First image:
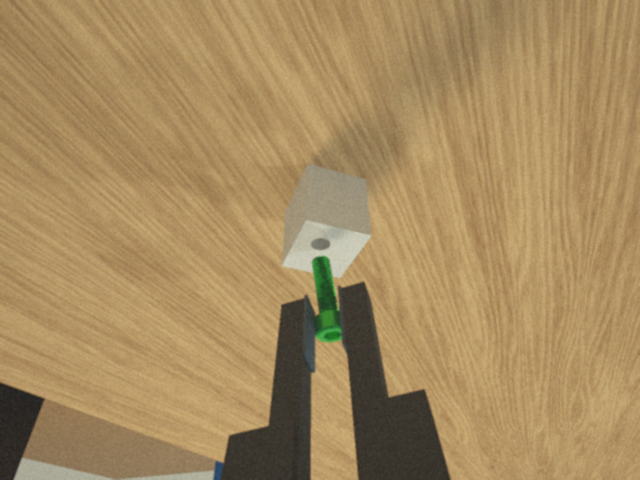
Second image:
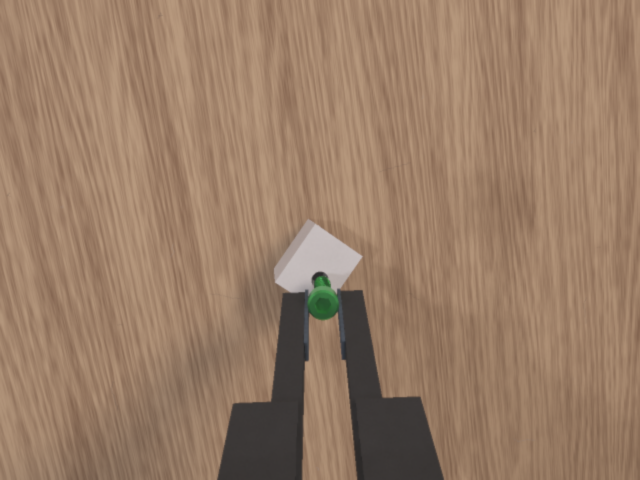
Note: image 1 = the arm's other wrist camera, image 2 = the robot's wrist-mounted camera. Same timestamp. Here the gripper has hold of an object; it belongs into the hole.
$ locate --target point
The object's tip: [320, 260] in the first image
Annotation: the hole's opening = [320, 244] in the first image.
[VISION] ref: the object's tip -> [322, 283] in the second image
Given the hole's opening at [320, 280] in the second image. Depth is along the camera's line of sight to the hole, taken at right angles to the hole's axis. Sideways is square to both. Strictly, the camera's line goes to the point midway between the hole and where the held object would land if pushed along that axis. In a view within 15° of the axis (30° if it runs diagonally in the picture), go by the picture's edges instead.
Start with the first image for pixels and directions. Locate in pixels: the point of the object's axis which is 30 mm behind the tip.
[330, 323]

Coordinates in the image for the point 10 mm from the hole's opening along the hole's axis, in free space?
[320, 263]

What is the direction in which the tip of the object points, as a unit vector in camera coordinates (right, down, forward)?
[-0.13, -0.75, 0.64]

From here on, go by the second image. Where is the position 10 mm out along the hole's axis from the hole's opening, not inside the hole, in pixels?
[322, 284]

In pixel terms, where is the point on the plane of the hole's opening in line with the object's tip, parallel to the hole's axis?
[320, 279]

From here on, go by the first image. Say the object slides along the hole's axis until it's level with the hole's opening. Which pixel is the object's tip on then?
[320, 244]

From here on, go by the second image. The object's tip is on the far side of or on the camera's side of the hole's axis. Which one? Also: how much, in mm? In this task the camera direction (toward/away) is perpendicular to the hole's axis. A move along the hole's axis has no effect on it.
0 mm

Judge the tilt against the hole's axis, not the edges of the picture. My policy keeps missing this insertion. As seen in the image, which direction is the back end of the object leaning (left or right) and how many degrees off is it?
Left, 7 degrees

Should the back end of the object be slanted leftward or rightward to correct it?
It should be slanted rightward.
